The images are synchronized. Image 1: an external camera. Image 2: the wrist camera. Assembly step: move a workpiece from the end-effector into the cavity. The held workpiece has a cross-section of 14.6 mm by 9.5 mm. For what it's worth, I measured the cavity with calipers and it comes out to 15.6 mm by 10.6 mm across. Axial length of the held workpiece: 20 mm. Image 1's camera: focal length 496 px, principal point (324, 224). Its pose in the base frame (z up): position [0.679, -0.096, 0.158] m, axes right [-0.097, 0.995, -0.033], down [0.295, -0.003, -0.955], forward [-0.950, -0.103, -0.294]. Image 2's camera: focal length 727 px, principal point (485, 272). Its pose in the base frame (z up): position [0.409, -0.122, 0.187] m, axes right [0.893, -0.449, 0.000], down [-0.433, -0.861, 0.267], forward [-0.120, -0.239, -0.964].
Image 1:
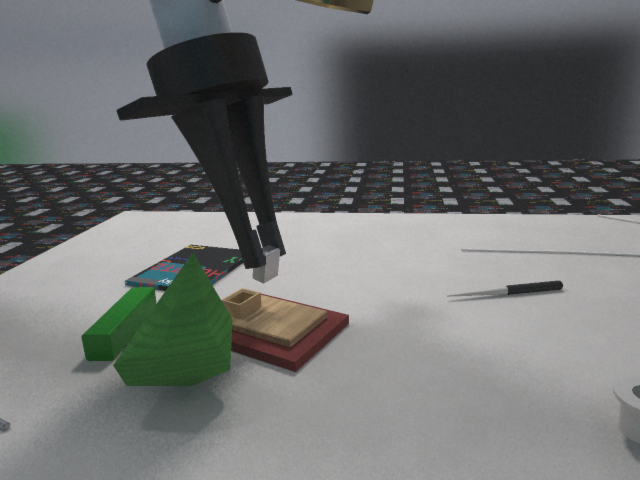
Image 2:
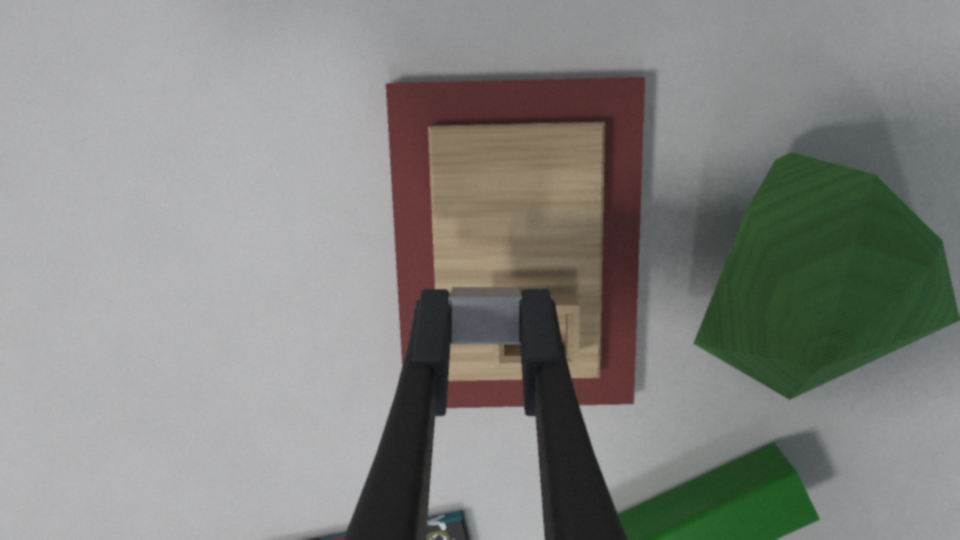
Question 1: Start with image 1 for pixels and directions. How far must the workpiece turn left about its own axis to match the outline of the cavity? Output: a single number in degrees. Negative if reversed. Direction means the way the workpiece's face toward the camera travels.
-1.3
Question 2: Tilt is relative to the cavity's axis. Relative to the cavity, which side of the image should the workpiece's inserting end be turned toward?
Right
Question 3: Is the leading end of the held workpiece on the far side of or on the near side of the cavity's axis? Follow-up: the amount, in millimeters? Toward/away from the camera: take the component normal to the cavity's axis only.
Far side, 1.9 mm
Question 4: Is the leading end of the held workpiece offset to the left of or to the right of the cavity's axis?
Right
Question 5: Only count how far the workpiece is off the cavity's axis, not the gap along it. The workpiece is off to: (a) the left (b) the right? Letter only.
b
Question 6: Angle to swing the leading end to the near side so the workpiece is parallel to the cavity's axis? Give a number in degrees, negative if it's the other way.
7.4
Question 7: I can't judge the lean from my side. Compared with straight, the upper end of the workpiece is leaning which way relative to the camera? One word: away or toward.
toward
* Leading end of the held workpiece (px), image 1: (265, 277)
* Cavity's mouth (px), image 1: (240, 296)
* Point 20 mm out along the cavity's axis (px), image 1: (238, 267)
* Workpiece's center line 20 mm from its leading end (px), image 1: (267, 250)
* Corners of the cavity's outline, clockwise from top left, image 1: (226, 299), (242, 290), (254, 293), (239, 302)
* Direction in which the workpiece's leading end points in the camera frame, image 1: [-0.12, 0.91, 0.39]
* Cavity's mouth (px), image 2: (536, 337)
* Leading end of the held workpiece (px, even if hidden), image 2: (484, 307)
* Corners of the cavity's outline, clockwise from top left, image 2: (503, 317), (568, 315), (568, 356), (504, 358)
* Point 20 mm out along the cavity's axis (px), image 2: (542, 369)
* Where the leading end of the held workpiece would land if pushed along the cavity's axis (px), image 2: (484, 293)
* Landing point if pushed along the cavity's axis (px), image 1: (266, 292)
